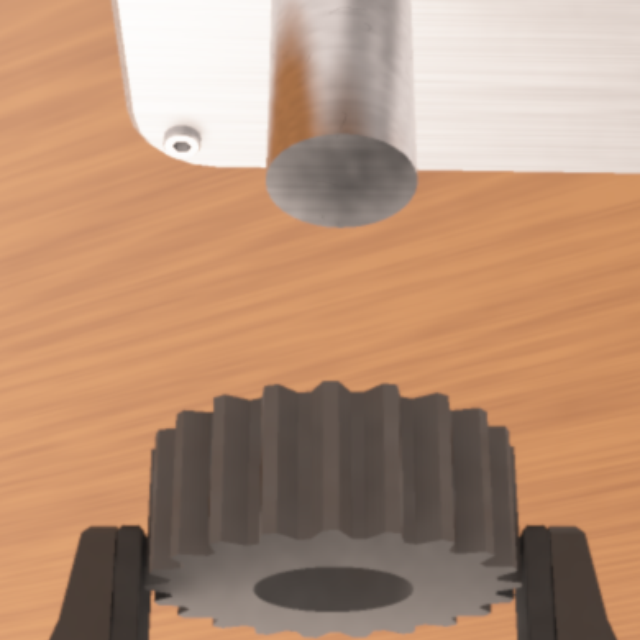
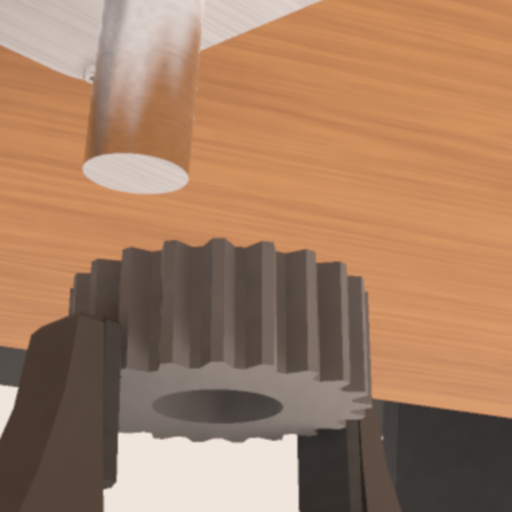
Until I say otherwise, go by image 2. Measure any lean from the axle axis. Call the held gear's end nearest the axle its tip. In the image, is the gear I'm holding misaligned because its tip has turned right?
No

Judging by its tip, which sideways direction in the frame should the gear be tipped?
Right

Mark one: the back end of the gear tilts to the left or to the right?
right

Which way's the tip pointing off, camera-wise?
Away from the camera.

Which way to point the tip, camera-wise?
Toward the camera.

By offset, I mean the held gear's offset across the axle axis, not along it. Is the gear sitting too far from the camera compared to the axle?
No

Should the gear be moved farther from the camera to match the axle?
Yes

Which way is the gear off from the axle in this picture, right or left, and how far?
Right, 9.8 mm

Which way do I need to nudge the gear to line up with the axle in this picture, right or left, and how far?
Left, 9.8 mm
